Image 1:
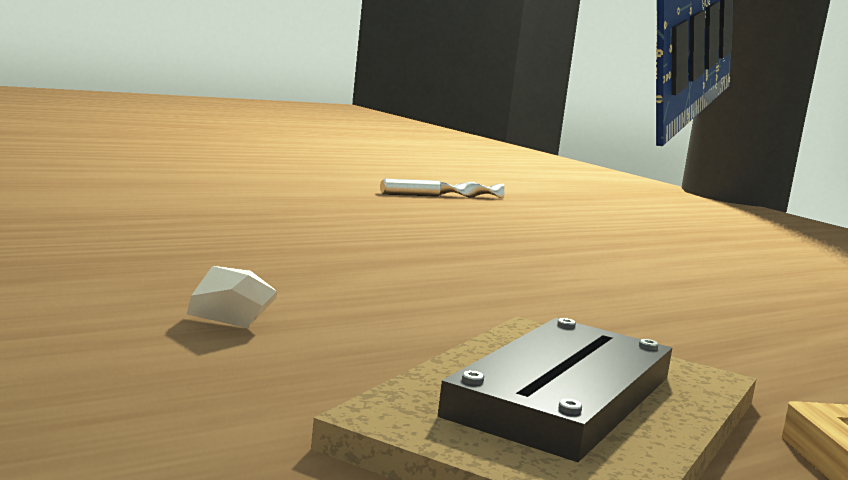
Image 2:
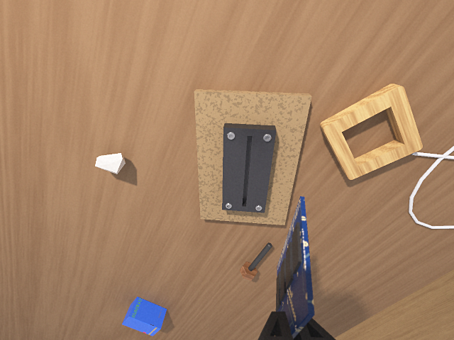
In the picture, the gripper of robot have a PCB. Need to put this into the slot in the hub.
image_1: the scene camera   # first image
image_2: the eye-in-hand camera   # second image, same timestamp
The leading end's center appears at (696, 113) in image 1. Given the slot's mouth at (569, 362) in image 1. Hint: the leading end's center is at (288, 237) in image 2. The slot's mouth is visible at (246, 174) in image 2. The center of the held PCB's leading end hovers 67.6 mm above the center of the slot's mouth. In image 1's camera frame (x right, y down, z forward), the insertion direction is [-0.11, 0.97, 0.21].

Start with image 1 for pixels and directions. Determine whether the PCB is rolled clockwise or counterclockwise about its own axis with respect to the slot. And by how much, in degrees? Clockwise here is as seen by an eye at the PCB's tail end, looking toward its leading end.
0°

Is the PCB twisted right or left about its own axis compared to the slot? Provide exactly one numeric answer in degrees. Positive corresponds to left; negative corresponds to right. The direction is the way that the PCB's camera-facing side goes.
0

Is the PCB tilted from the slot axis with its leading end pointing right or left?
right

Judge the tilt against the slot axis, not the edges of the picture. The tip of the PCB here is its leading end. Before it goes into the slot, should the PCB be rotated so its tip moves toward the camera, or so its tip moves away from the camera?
It should be rotated so its tip moves toward the camera.

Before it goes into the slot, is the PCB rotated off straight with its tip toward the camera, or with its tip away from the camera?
It's rotated with its tip away from the camera.
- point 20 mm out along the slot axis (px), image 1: (580, 289)
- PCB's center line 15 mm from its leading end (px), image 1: (697, 51)
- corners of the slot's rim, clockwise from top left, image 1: (515, 393), (602, 335), (613, 337), (527, 397)
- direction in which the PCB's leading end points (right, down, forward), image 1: [0.08, 0.93, 0.35]
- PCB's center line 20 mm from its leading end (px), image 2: (288, 280)
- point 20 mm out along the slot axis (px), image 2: (246, 189)
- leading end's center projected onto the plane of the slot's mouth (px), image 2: (274, 167)
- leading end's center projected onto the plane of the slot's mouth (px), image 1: (651, 375)
